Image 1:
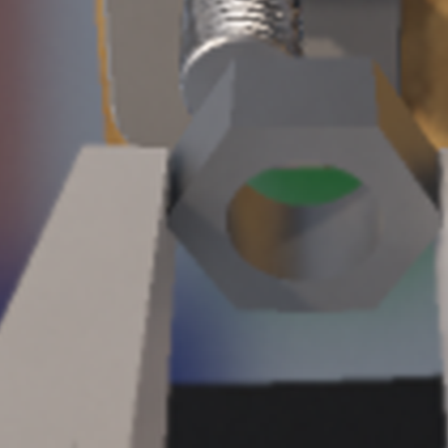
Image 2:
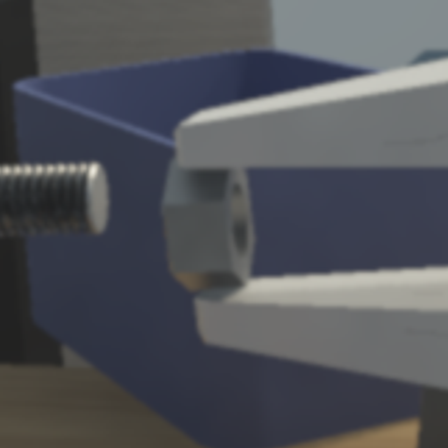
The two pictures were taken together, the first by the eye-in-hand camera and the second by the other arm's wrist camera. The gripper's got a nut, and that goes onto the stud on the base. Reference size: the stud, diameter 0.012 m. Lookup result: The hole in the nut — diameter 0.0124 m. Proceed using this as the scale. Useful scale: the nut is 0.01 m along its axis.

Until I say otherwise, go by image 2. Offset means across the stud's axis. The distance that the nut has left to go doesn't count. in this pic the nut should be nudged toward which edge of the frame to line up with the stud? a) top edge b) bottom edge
a

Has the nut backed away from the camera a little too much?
Yes

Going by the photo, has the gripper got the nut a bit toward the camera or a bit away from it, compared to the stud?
A bit away from the camera, 2.9 mm.

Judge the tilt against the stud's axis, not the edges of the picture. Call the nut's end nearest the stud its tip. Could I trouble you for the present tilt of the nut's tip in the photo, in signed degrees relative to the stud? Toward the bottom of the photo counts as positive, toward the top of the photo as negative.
+2°

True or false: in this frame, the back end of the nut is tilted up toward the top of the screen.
True

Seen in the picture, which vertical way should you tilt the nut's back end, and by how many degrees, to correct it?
Down, 2°

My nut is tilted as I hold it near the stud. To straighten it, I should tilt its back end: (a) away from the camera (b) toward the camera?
a
